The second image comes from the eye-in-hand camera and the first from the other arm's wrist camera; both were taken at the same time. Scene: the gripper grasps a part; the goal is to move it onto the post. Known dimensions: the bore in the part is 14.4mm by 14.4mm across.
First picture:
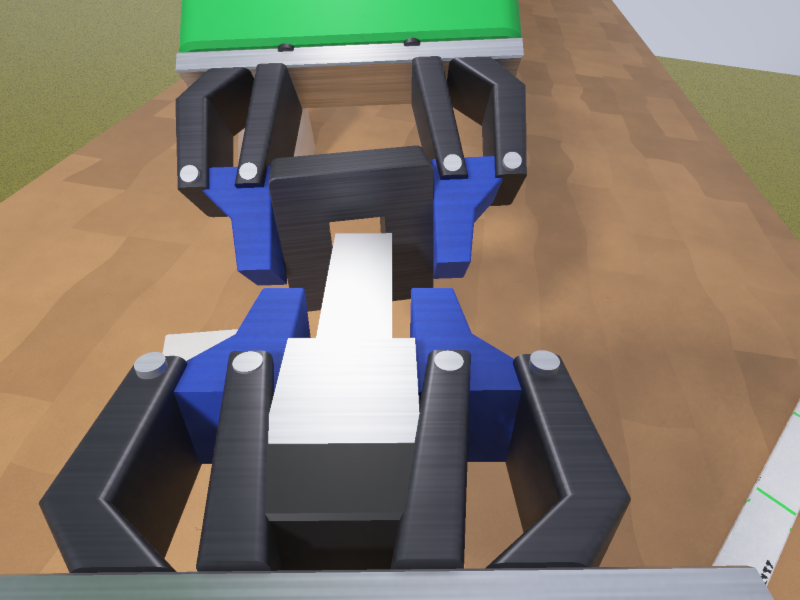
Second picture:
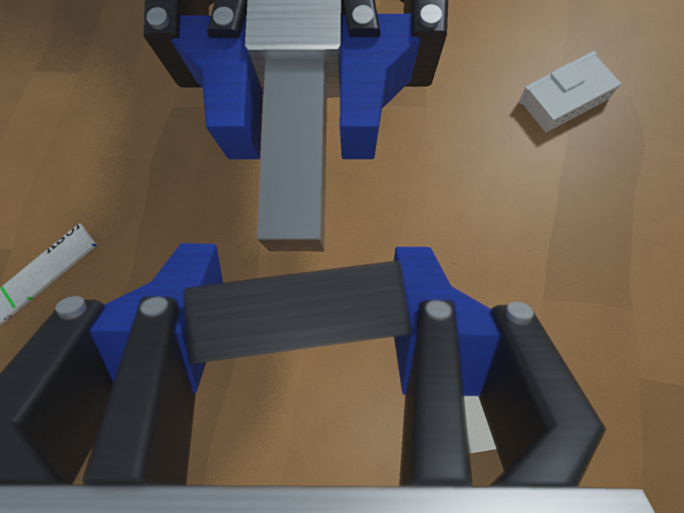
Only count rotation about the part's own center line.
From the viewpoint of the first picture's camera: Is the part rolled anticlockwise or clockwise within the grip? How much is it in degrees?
0°
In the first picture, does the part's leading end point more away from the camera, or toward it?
Toward
